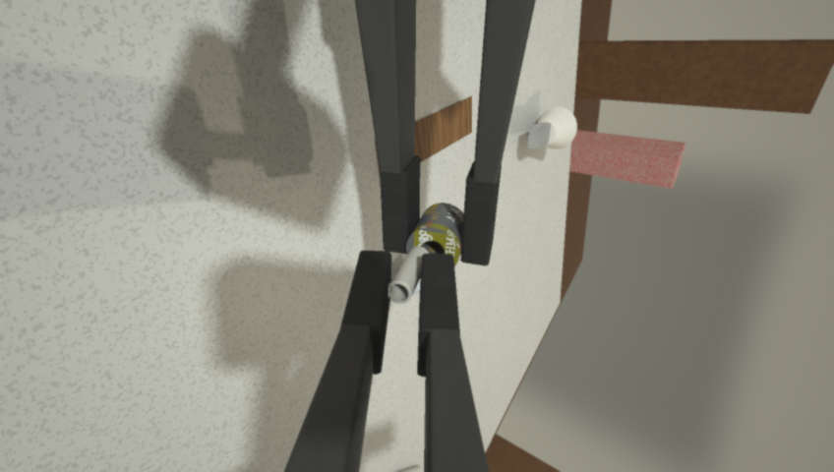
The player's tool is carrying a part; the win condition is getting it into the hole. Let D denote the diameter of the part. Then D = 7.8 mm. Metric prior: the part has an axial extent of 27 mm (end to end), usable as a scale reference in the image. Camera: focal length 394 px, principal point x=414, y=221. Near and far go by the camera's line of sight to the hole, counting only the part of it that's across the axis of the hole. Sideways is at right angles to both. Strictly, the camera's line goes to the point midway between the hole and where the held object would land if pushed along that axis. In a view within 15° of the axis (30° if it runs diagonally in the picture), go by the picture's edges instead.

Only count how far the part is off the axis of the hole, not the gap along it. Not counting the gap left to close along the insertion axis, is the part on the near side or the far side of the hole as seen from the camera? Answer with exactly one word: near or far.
far
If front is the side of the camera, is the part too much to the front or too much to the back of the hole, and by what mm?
Too much to the back, 3.8 mm.
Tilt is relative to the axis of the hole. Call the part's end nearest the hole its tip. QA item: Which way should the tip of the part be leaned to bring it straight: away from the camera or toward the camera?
The tip should be leaned 6.5° toward the camera.
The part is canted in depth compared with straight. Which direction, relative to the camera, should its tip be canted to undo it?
Toward the camera
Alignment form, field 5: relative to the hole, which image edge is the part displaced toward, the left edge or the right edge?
Left edge
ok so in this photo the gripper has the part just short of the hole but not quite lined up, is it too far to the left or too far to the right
too far to the left
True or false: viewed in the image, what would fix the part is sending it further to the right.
True
